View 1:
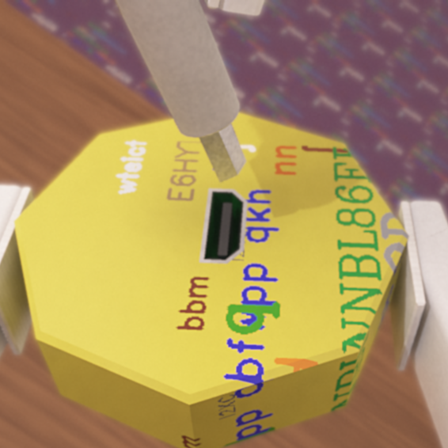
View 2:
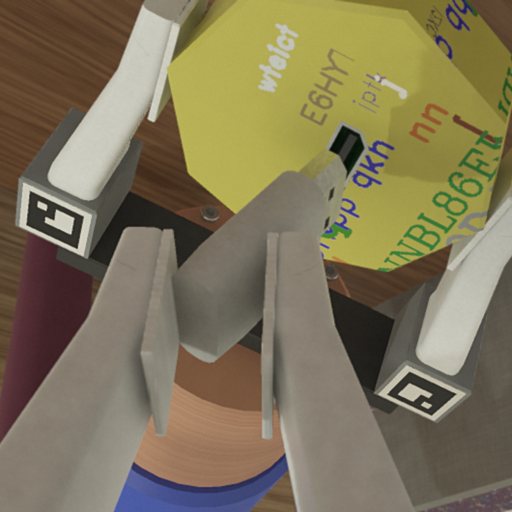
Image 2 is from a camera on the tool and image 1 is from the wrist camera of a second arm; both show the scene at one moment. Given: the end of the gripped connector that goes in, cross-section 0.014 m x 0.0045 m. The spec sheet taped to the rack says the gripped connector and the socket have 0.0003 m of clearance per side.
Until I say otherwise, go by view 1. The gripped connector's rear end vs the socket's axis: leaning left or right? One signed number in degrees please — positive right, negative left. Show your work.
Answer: Leading end at (225, 149)
20 mm back along its center line: (170, 25)
If it were straight, that would be at (220, 19)
The difference has a component of 50.2 px left
At about 8.19 px/mm, that's 50.2 / 8.19 = 6.1 mm
Its rear end leans asin(6.1 / 20) = 18° that way, so its leading end points right
So: -18
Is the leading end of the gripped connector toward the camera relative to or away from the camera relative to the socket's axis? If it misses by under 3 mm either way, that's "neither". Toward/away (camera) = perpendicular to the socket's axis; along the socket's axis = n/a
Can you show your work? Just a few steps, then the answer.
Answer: View 1: leading end at (225, 149), socket at (225, 224)
View 2: leading end at (331, 188), socket at (340, 160)
Let g be the gap along the axis, d the offset away from view 1's camera, and s the offset to the right in view 1
s ≈ 0.4 mm
In view 1 it looks 10.9 mm out along the axis: 0.7 g + 0.71 d = 10.9
In view 2 it looks 4.6 mm out along the axis: 0.7 g - 0.71 d = 4.6
Solving: g = 11.1 mm, d = 4.4 mm
So: away
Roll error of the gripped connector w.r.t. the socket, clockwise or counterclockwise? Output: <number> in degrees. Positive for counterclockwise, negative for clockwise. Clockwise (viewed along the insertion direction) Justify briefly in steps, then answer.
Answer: Across its leading end, its midline runs from (210, 155) to (239, 143)
Matched to the socket, that would run from (210, 152) to (239, 145)
So it's rolled about 17° counterclockwise
So: 17
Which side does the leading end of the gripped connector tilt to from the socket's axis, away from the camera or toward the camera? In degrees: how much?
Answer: 1° toward
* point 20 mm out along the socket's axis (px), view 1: (220, 116)
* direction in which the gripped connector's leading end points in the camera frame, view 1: [0.30, 0.61, 0.74]
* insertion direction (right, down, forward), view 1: [-0.01, 0.63, 0.77]
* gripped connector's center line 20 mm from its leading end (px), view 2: (258, 258)
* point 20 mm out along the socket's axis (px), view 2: (306, 243)
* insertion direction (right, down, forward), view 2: [0.29, -0.79, 0.54]
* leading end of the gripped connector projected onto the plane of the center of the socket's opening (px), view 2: (350, 143)
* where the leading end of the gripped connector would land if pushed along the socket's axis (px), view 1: (227, 204)
